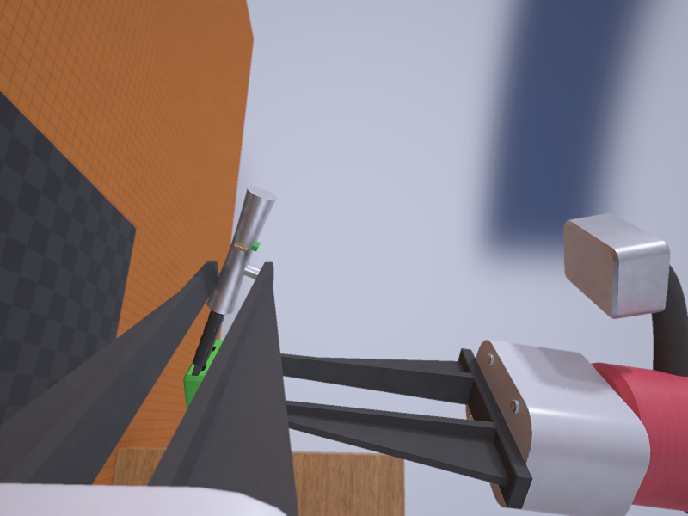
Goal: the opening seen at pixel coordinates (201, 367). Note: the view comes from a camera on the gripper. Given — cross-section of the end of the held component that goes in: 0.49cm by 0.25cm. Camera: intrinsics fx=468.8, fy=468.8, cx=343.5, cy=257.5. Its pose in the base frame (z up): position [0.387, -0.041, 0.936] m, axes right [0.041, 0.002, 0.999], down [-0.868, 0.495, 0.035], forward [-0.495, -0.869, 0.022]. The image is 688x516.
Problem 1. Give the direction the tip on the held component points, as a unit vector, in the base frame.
[-0.93, 0.14, -0.35]
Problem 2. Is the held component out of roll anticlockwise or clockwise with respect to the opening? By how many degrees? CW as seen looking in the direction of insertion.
Hard to tell from this view: probably between 21 degrees clockwise and 13 degrees anticlockwise. A closer look or another angle would help.
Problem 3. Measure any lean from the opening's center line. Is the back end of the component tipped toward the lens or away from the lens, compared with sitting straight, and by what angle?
Toward the lens, 9°
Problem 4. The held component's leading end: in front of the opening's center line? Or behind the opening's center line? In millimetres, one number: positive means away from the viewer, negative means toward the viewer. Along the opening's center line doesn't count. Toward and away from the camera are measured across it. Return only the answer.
-7.9
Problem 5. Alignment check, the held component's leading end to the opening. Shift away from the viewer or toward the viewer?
Away
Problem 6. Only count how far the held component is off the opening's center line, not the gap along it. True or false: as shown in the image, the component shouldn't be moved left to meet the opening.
True
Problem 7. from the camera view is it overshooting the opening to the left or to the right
to the left
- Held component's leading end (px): [196, 372]
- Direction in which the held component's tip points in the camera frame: [-0.39, 0.86, 0.33]
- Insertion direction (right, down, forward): [-0.02, 0.94, 0.34]
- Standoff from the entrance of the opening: 3.1 mm
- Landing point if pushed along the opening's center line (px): [197, 379]
